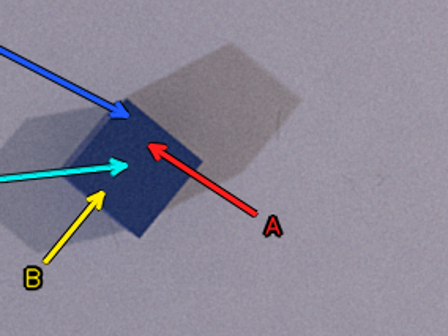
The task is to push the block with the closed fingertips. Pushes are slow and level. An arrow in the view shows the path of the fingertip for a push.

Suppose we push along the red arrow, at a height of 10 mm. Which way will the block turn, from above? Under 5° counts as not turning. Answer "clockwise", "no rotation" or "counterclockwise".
counterclockwise
